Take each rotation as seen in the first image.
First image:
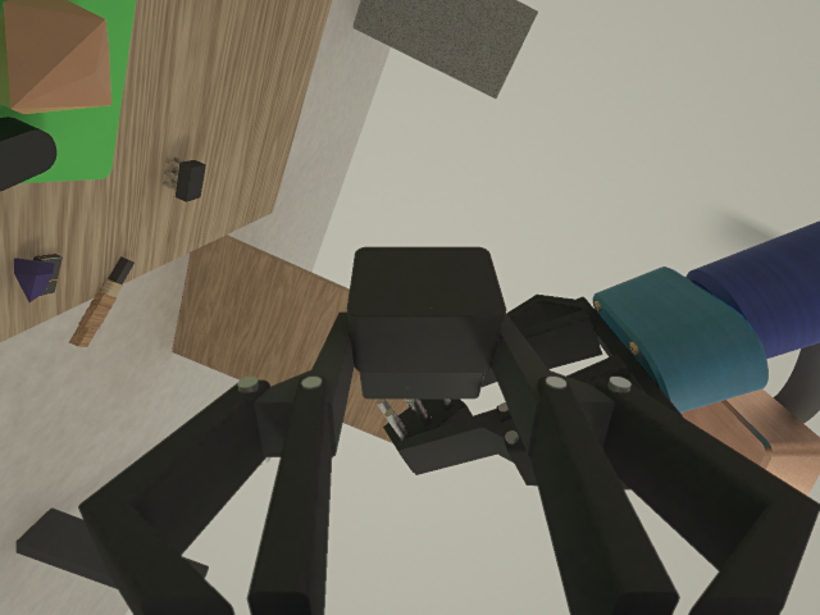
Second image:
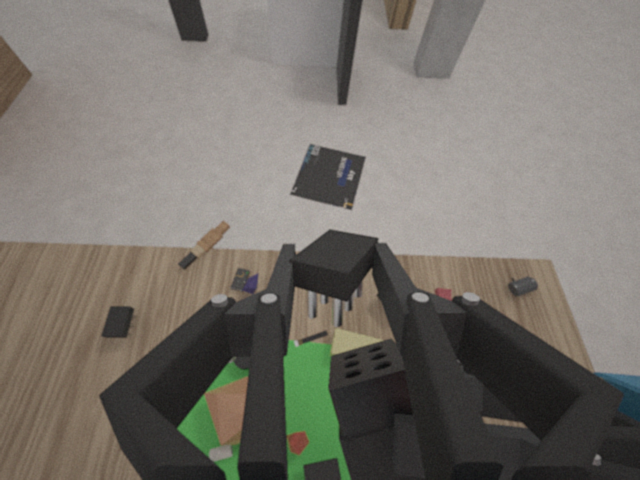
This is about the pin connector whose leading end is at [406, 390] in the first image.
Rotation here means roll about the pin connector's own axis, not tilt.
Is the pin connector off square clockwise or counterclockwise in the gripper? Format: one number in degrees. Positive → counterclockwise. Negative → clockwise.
+28
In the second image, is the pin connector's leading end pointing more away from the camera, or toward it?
Away
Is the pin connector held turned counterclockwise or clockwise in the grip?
Counterclockwise
